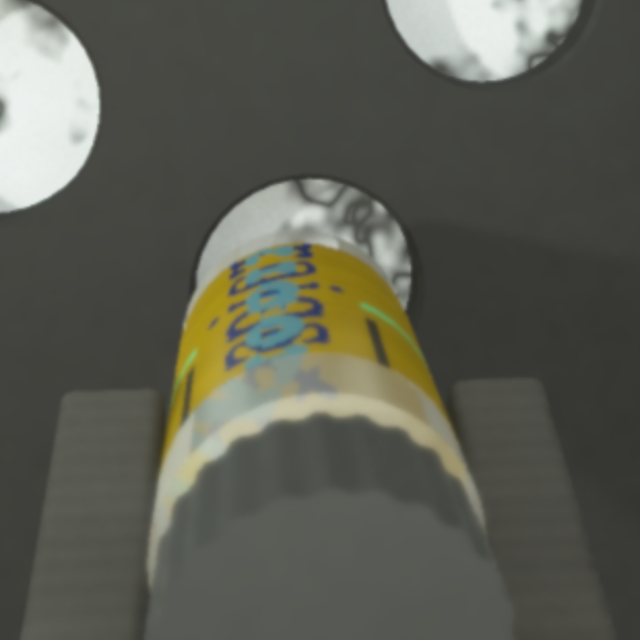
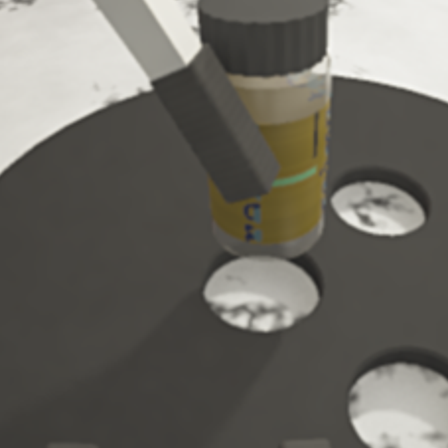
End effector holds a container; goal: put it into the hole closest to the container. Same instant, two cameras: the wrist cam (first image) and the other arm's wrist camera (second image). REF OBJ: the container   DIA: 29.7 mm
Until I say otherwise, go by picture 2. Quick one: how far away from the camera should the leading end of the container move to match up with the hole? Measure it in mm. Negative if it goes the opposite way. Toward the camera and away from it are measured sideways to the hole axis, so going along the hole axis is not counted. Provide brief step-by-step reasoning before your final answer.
Picture 2: leading end at [267, 228], hole at [262, 281]
Picture 1: leading end at [294, 332], hole at [308, 291]
Let g be the gap along the axis, d the offset away from picture 2's camera, and s the offset to the right in picture 2
s ≈ 0.6 mm
In picture 2 it looks 14.4 mm out along the axis: 0.67 g + 0.74 d = 14.4
In picture 1 it looks -3.1 mm across the axis (right is positive): -1.0 d = -3.1
Solving: g = 18.1 mm, d = 3.1 mm
Final answer: -3.1

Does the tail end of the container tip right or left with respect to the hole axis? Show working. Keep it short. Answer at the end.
Leading end at [267, 228]
50 mm back along its center line: [264, 59]
If it were straight, that would be at [275, 62]
The difference has a component of 11.2 px left
At about 4.51 px/mm, that's 11.2 / 4.51 = 2.5 mm
Its tail end leans asin(2.5 / 50) = 3° that way, so its leading end points right
Final answer: Left

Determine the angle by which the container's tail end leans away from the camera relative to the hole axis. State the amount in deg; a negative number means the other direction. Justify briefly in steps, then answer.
If it were straight, the container would be seen about 47° from end-on
It's seen about 48° from end-on
Its tail end leans 48 - 47 = 1° farther from the camera, so its leading end points closer to the camera
Final answer: 1
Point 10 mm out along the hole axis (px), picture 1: [313, 312]
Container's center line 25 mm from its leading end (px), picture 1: [304, 419]
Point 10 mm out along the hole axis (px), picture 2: [263, 257]
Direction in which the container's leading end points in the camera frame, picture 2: [0.06, 0.74, 0.67]
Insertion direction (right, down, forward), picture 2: [0.02, 0.72, 0.69]
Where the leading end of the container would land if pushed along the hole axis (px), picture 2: [264, 273]
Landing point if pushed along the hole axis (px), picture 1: [287, 293]
